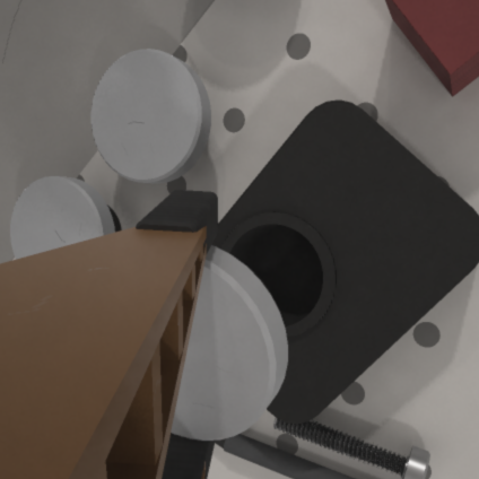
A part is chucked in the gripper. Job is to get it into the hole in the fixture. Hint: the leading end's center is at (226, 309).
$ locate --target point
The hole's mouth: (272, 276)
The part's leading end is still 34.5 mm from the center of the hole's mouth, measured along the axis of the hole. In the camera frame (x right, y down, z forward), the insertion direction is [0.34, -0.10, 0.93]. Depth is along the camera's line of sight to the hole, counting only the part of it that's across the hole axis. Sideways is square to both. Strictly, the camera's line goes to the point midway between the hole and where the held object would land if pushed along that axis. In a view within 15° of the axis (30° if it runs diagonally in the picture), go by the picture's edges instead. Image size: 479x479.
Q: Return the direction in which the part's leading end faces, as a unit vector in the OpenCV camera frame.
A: [0.36, -0.29, 0.88]

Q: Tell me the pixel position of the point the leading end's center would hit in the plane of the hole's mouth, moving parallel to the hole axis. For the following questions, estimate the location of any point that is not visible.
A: (274, 289)

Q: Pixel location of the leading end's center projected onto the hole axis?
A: (224, 293)

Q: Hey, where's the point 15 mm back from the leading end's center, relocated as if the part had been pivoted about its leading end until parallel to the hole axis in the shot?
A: (196, 322)

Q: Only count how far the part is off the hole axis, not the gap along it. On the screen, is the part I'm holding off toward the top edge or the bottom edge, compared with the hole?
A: bottom

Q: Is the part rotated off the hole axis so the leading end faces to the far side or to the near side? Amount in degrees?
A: Near side, 6°

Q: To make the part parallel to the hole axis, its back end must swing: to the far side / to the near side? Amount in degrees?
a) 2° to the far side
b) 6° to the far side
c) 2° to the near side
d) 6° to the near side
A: d

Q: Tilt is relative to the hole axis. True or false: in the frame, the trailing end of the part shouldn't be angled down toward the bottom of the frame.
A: True

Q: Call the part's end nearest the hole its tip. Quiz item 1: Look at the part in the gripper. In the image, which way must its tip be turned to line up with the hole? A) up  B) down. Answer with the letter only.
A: B
